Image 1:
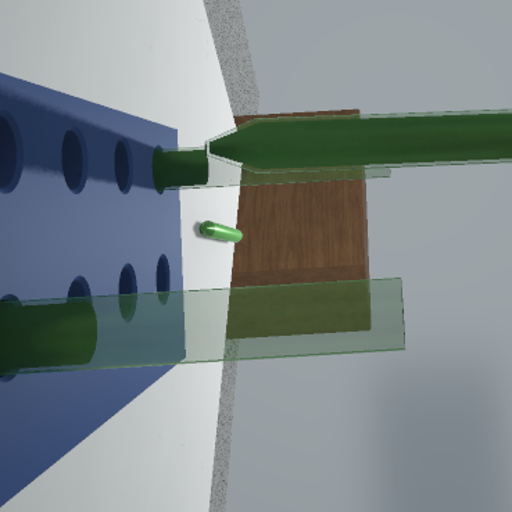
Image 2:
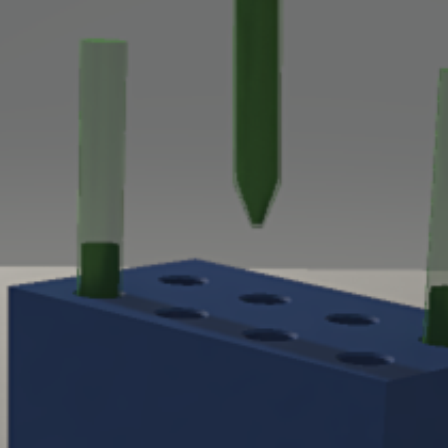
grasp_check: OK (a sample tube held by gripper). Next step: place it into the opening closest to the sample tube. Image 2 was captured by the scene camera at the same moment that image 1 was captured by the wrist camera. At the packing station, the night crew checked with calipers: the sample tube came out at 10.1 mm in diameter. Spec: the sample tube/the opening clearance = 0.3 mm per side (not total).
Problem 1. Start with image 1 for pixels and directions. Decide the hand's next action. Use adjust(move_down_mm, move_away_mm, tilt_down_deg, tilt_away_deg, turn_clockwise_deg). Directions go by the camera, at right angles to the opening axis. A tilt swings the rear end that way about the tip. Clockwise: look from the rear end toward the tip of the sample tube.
adjust(0.8, -3.7, -1, -4, 0)
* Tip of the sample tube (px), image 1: (205, 148)
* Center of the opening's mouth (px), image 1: (75, 160)
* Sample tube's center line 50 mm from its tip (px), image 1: (478, 137)
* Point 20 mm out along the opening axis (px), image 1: (189, 153)
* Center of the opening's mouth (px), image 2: (269, 335)
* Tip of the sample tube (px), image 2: (257, 227)
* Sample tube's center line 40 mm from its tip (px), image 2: (257, 28)
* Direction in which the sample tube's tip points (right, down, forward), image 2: [0.00, 0.97, 0.23]
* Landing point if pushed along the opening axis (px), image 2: (253, 332)
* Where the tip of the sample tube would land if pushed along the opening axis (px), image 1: (83, 155)
